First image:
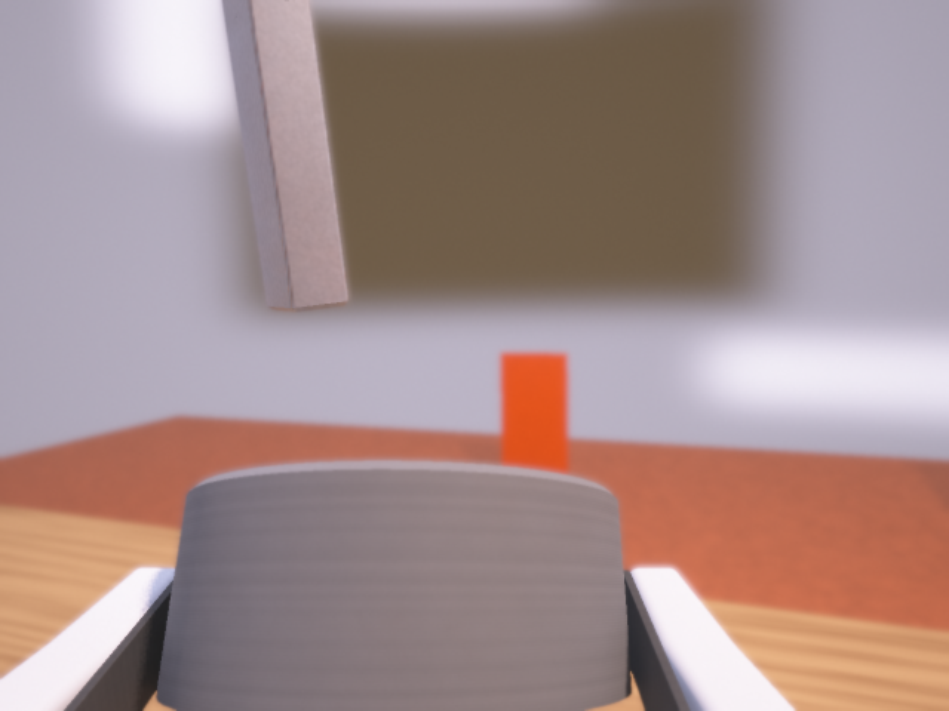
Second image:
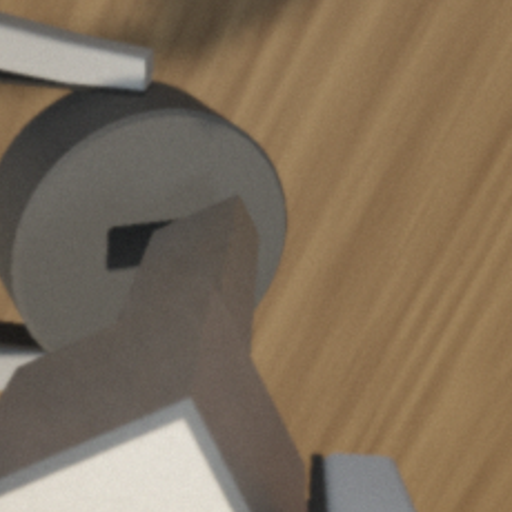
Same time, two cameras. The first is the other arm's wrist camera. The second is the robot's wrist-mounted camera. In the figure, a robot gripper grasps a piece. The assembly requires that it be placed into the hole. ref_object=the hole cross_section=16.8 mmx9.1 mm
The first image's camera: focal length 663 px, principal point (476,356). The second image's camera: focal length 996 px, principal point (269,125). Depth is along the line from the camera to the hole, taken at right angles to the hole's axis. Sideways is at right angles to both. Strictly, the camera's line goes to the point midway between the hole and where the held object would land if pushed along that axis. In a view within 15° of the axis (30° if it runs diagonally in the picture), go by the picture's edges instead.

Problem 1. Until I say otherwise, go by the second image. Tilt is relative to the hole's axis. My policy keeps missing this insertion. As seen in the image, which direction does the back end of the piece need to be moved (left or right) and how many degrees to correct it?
Right, 17 degrees
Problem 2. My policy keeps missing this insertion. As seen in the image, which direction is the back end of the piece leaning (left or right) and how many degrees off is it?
Left, 17 degrees
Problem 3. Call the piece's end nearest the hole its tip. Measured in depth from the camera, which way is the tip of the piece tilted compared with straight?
Away from the camera
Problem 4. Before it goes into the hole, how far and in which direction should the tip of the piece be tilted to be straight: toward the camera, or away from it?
24° toward the camera
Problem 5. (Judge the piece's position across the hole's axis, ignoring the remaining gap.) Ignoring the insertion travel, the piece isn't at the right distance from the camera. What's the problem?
It's too close to the camera.
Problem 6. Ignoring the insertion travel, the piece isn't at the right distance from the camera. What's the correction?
Move it farther from the camera.
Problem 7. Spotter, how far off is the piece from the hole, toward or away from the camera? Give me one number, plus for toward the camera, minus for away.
+11.4 mm
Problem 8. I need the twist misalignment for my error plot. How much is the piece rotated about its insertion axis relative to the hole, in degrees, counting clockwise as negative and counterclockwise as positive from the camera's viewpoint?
28°
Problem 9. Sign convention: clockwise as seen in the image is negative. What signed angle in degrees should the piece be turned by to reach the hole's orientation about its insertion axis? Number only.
-28
